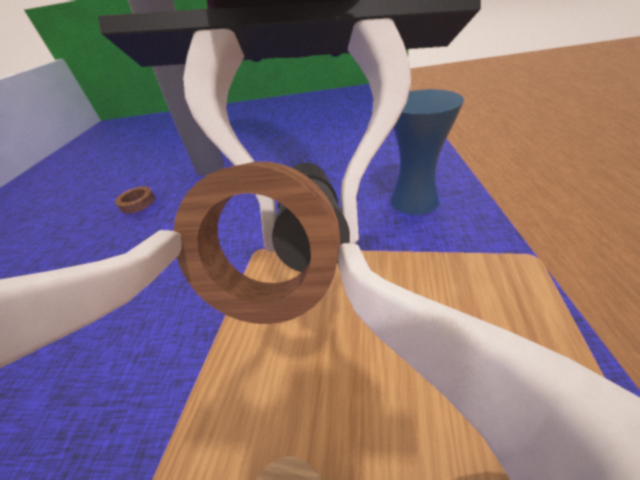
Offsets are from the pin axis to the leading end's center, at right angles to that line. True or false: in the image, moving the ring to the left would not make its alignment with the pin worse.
False

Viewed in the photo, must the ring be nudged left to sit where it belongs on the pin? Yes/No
No

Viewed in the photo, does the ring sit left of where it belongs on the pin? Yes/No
Yes

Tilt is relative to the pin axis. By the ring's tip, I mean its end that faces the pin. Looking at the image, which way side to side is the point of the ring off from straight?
Right

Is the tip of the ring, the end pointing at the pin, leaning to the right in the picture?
Yes
